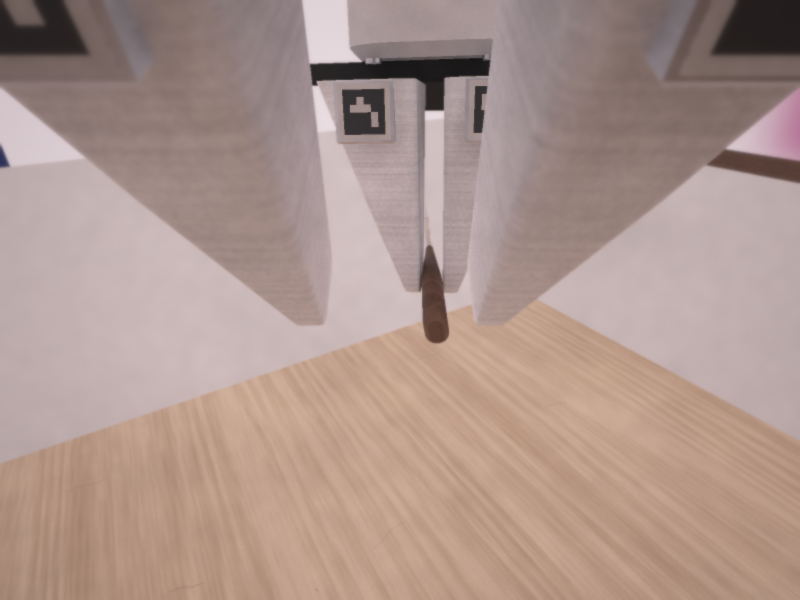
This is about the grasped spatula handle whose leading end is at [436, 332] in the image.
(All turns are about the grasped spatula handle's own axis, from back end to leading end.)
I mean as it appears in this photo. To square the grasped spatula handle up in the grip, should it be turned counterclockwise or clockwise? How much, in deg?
clockwise, 9°
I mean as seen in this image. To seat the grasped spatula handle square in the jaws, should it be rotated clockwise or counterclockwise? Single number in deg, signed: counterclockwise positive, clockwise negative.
-9
